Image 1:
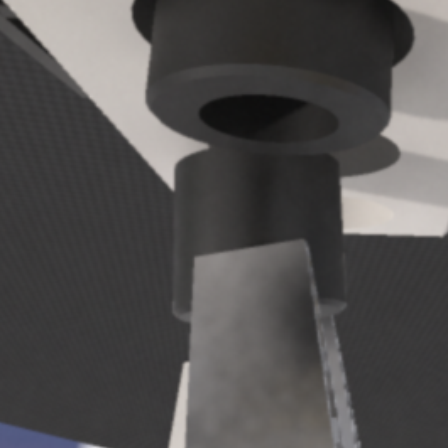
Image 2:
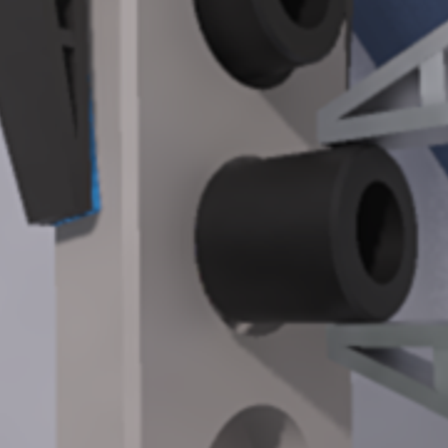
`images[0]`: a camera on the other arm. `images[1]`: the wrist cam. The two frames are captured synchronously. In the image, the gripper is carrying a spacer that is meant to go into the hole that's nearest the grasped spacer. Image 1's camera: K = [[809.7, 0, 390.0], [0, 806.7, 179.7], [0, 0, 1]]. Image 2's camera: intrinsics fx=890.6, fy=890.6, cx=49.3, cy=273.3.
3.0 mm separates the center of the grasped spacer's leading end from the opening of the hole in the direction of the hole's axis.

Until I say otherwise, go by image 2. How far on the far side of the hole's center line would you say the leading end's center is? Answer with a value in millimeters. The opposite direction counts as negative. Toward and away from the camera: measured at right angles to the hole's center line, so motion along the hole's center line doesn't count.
-6.4
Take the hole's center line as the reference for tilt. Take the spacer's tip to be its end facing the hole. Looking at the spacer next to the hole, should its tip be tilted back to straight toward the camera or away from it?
Its tip should be tilted back away from the camera.
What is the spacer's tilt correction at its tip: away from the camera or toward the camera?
The tip needs 5° away from the camera.
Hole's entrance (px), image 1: (305, 151)
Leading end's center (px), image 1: (258, 169)
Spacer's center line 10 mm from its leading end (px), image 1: (259, 237)
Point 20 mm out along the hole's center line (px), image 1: (296, 289)
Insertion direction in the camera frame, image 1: [0.03, -0.96, 0.28]
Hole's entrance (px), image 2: (255, 245)
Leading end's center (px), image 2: (243, 242)
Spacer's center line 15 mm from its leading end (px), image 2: (339, 235)
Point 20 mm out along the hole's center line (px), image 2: (375, 236)
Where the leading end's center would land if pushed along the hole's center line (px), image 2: (227, 243)
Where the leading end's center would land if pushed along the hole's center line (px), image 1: (259, 149)
